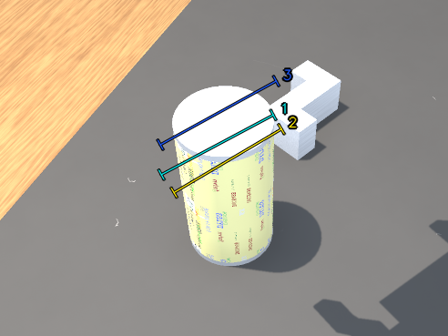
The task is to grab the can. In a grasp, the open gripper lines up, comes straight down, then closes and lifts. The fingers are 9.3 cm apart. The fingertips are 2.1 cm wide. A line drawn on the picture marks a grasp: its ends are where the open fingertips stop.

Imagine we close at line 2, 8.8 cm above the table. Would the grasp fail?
No
